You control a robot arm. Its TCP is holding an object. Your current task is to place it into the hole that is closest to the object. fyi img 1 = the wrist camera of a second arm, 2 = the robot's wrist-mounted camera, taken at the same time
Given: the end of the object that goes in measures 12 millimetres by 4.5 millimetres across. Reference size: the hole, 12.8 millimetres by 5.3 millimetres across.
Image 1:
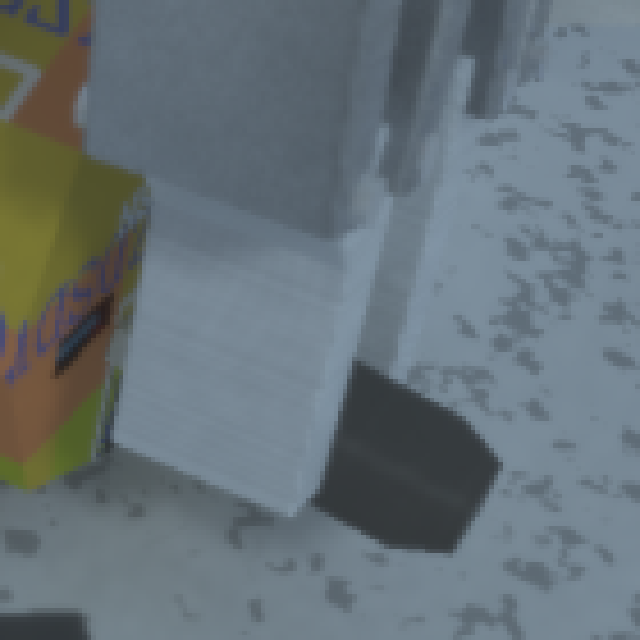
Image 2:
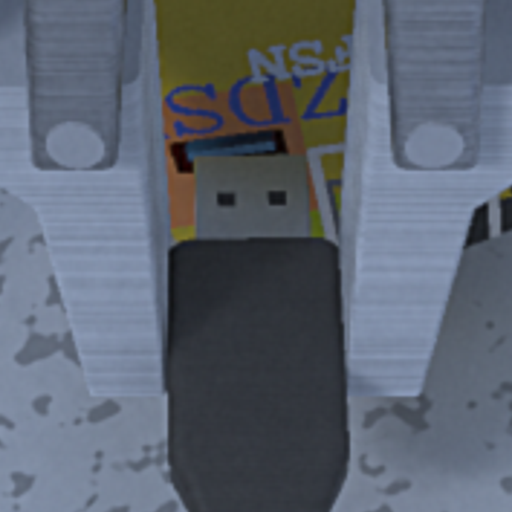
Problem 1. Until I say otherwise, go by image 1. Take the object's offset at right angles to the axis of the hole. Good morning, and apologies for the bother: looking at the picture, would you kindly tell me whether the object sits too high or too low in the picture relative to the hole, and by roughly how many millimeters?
Too high, by 3 mm
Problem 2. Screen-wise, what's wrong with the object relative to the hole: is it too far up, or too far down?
It's too far up on the screen.
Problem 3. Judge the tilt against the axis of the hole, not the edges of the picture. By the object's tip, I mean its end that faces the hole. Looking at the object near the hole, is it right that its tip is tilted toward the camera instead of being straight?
Yes
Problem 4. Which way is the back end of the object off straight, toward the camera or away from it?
Away from the camera, by 2.7°.
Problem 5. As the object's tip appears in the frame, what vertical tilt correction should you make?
Tip tilted down
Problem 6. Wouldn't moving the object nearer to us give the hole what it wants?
Yes
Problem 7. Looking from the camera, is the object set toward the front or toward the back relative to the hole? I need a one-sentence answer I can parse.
It is set toward the back.
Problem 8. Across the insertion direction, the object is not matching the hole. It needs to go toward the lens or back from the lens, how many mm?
Toward the lens, 1 mm.
